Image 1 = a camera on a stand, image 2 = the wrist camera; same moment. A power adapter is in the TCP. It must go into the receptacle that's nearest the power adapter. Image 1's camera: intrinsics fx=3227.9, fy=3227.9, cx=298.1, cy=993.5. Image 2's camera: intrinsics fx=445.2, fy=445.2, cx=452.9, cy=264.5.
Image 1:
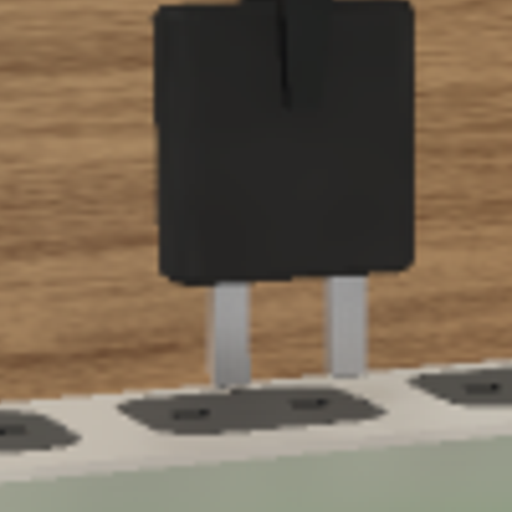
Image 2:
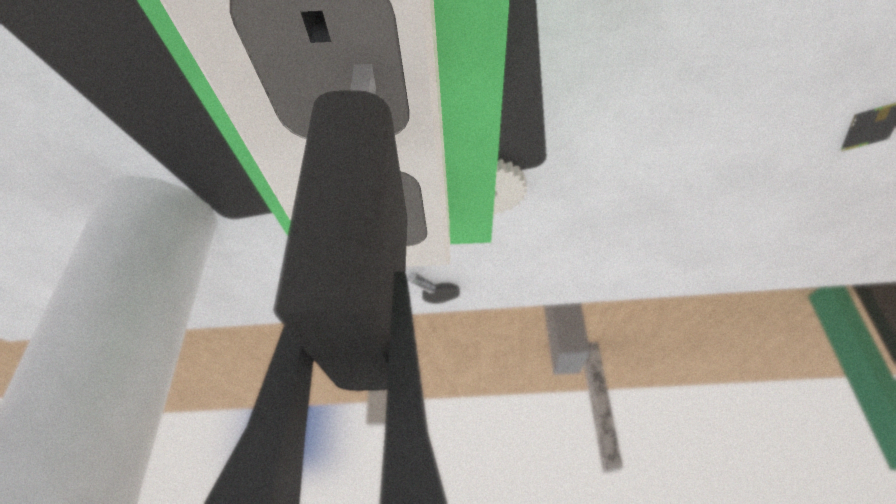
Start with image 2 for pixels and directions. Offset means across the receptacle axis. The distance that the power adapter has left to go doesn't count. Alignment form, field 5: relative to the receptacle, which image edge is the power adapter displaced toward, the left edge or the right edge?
Right edge
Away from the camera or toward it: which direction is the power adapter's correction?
Toward the camera.
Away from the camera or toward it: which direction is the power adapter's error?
Away from the camera.
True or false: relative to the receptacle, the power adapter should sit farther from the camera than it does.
False
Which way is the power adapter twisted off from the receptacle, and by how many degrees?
Clockwise, 1.8°
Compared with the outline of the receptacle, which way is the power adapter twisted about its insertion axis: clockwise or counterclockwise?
It's twisted clockwise.
